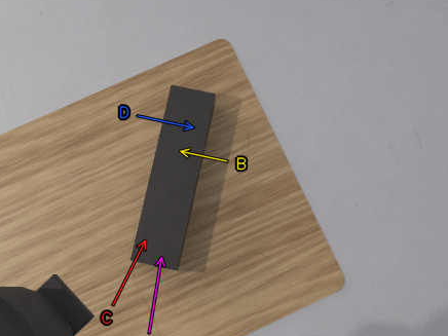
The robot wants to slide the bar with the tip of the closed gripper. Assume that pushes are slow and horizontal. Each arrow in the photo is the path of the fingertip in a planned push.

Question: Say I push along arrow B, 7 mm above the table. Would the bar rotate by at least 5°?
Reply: Yes
